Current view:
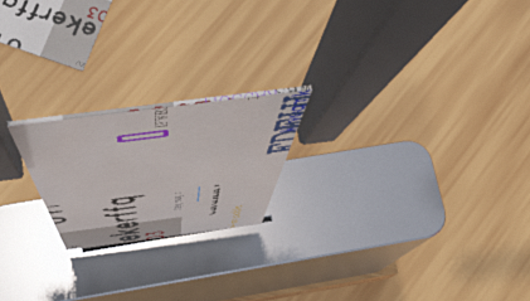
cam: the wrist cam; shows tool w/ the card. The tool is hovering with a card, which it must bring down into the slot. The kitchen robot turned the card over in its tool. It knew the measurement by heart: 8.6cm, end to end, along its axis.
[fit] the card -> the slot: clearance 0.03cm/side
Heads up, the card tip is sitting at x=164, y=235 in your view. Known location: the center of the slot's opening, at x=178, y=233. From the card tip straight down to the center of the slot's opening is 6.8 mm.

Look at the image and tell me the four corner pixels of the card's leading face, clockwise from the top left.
x=70, y=246, x=255, y=221, x=256, y=224, x=71, y=250
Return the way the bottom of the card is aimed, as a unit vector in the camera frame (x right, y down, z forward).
[-0.06, 0.28, 0.96]
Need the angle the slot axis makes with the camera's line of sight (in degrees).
13°
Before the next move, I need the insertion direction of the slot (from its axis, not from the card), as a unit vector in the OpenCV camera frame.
[-0.09, 0.23, 0.97]
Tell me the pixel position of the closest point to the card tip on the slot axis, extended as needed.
x=179, y=228
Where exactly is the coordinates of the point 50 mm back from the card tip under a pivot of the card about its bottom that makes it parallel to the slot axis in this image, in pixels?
x=170, y=185
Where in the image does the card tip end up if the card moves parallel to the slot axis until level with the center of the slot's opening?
x=164, y=240
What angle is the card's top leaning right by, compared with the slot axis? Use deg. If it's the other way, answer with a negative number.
-2
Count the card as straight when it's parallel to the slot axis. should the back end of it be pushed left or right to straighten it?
right
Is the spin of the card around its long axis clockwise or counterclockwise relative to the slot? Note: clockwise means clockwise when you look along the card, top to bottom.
Clockwise
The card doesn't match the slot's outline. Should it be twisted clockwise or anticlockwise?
anticlockwise
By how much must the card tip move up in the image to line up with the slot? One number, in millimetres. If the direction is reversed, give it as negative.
2.2
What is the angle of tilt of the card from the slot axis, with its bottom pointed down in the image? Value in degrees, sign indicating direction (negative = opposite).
3
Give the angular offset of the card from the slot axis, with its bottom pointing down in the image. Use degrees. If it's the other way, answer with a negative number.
3
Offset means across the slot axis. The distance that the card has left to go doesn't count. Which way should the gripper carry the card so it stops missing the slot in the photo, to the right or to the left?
It should carry it to the right.
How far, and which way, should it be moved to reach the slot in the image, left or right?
4.0 mm right
